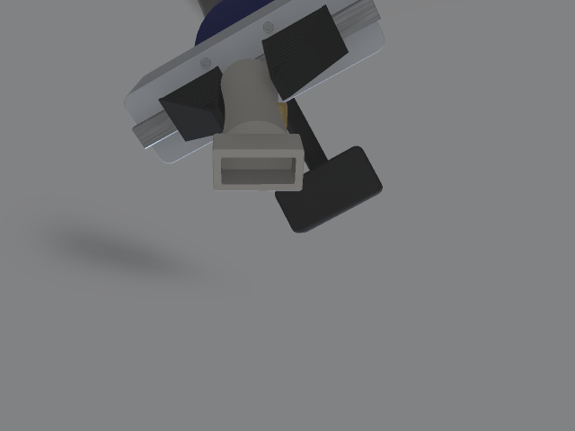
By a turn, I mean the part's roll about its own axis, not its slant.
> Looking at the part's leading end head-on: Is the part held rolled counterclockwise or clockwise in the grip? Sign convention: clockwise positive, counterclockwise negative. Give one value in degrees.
30
